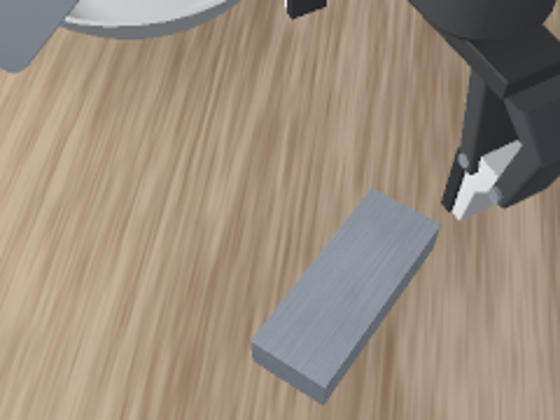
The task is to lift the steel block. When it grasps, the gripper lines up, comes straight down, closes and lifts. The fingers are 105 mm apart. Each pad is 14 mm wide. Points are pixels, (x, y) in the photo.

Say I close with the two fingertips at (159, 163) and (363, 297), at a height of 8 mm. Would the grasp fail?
Yes
